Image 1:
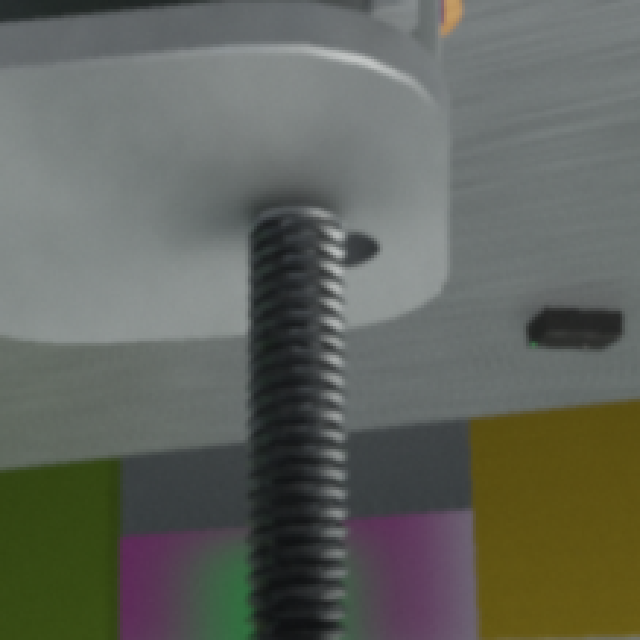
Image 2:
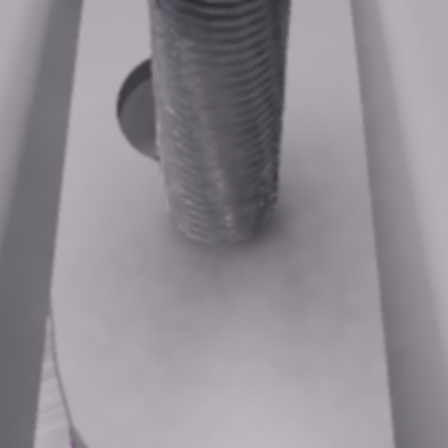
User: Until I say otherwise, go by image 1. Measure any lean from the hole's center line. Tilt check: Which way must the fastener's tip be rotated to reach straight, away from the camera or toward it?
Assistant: The tip must be rotated 2° toward the camera.
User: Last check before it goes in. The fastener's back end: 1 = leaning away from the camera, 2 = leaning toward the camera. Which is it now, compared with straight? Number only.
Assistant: 2
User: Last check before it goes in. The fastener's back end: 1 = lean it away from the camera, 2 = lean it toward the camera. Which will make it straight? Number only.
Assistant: 1
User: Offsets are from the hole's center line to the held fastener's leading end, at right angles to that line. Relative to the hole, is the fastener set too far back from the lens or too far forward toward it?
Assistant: Too far forward toward the lens, 10.2 mm.
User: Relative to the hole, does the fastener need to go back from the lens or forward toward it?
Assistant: Back from the lens, 10.2 mm.
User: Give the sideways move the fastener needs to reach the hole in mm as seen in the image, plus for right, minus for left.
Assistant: +4.2 mm
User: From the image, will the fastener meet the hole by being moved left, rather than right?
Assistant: No
